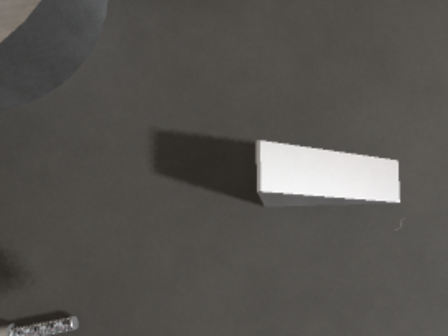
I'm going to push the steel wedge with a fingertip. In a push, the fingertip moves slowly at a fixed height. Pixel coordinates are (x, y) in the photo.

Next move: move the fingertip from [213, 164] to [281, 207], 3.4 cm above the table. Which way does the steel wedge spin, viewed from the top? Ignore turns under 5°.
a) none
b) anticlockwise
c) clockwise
b

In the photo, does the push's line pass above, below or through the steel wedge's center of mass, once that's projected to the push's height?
Below it

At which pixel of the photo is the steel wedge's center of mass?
[312, 178]
